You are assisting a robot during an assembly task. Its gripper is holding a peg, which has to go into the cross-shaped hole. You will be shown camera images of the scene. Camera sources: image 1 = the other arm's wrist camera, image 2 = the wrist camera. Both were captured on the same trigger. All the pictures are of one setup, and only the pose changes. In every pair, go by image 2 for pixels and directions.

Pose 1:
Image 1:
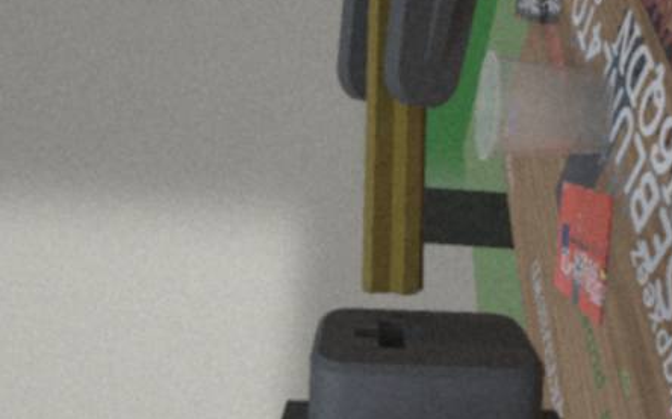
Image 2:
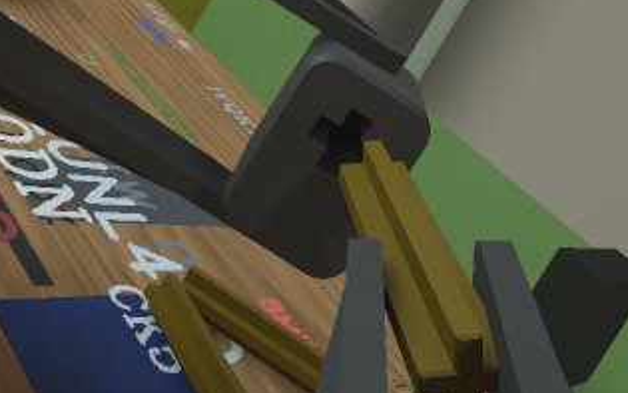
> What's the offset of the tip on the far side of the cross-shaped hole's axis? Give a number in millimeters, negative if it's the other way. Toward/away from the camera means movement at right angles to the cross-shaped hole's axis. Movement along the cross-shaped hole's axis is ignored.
3.2
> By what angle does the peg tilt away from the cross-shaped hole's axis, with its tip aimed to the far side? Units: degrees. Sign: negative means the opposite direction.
-6
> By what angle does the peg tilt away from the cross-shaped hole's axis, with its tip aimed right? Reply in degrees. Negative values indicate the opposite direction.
-10
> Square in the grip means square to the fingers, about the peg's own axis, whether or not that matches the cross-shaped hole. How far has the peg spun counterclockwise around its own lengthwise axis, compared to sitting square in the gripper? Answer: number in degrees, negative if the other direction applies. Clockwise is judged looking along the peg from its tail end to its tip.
-1
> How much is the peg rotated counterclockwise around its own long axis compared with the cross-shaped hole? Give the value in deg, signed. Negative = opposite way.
32
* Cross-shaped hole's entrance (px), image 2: [343, 144]
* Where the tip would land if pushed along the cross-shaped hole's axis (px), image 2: [370, 161]

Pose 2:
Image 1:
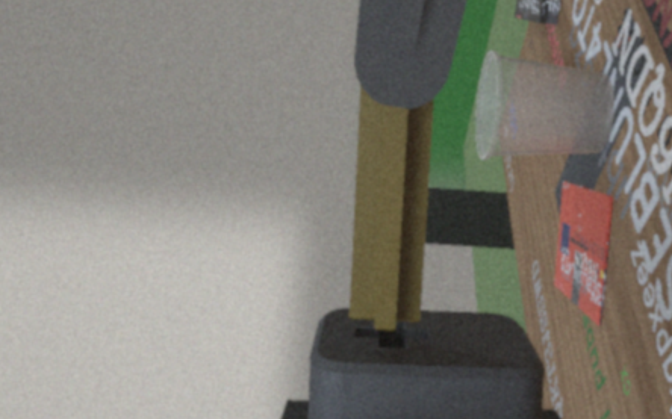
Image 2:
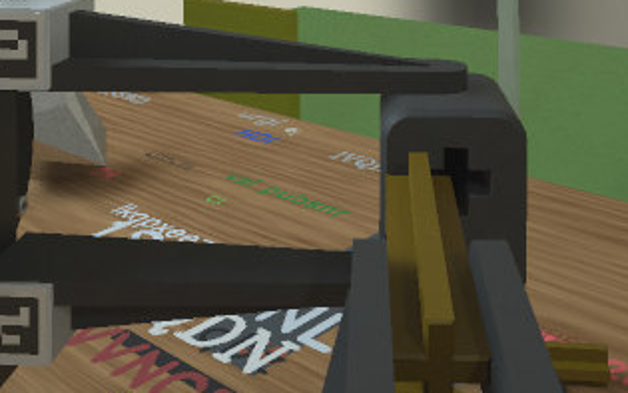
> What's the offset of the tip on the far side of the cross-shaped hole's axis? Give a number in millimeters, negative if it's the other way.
-3.1
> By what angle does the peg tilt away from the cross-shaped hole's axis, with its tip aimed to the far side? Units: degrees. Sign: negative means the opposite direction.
-1
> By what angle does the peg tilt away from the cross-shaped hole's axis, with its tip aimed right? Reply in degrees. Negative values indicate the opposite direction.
0
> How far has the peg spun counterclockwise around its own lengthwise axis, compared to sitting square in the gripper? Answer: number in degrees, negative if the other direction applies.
0
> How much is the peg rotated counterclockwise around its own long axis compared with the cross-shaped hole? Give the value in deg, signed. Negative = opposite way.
0
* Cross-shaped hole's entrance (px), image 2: [456, 182]
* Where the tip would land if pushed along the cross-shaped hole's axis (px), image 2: [416, 173]
